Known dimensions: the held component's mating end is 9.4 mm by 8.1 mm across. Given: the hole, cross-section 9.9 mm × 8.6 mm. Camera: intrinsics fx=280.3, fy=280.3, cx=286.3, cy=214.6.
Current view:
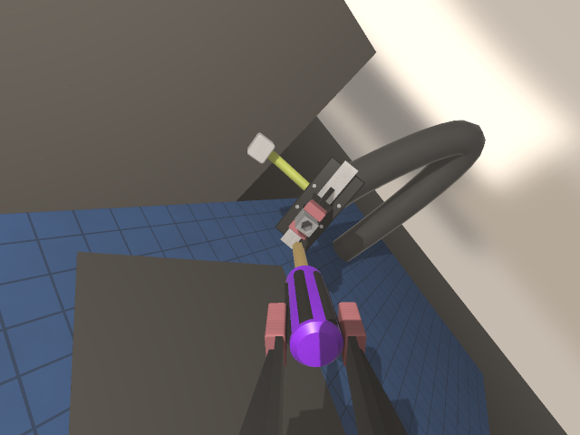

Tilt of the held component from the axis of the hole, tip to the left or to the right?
Left
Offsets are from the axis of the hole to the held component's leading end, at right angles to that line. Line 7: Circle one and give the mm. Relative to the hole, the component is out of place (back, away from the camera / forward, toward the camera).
Back, away from the camera, 13 mm
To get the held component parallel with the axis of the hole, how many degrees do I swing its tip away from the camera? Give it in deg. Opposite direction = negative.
-4
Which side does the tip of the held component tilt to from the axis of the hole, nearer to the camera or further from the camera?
Further
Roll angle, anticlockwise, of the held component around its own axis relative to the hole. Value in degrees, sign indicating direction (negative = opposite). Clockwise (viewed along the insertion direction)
+23
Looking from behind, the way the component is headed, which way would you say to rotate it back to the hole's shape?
Clockwise.
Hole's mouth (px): (307, 226)
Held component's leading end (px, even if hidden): (297, 246)
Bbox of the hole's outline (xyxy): [301, 221, 312, 231]
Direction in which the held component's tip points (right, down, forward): [-0.03, -0.26, 0.97]
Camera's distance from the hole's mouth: 23.9 cm
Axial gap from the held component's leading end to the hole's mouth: 8 mm
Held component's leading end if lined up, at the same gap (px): (307, 230)
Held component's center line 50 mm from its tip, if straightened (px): (300, 278)
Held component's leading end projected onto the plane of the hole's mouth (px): (297, 242)
